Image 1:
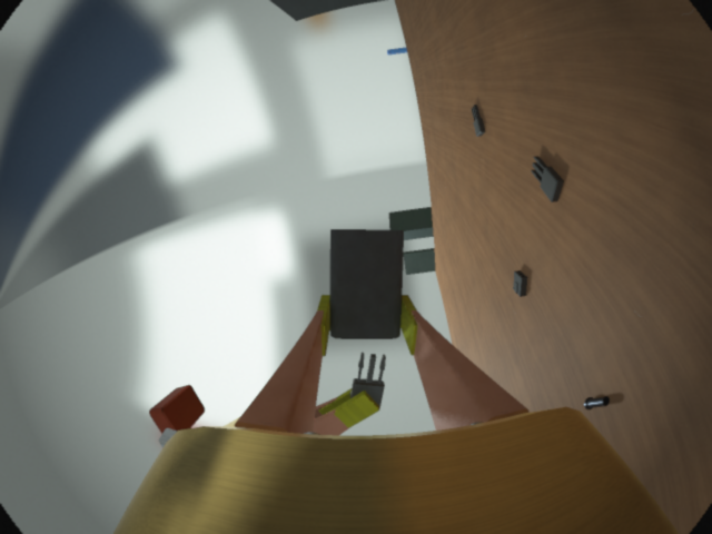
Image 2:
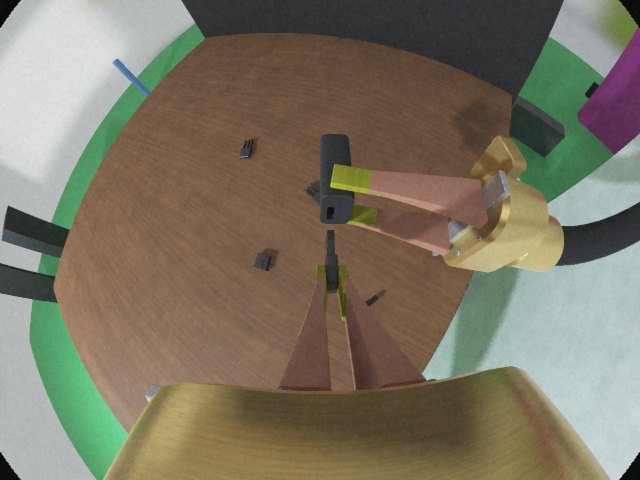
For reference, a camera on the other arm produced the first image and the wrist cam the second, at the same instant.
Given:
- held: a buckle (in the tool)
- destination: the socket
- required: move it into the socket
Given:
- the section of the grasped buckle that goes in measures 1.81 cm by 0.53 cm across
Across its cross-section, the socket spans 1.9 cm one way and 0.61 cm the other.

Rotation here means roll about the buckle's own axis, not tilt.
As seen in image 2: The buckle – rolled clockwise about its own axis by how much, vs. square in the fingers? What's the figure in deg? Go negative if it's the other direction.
-0.1
